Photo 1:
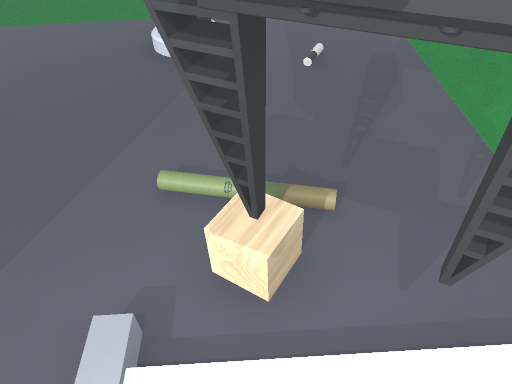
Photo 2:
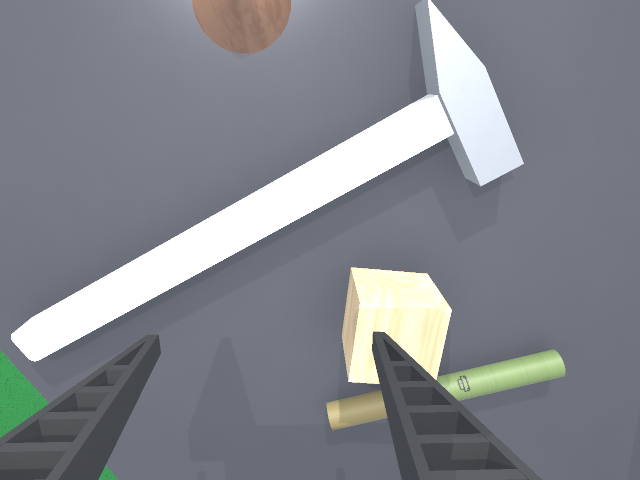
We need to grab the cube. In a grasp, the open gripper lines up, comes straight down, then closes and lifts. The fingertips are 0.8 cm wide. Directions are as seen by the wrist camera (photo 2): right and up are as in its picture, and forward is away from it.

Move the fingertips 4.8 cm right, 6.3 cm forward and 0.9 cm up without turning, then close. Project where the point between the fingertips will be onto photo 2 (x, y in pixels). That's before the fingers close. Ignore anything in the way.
(373, 297)

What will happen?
It's held firmly, and lifts cleanly.
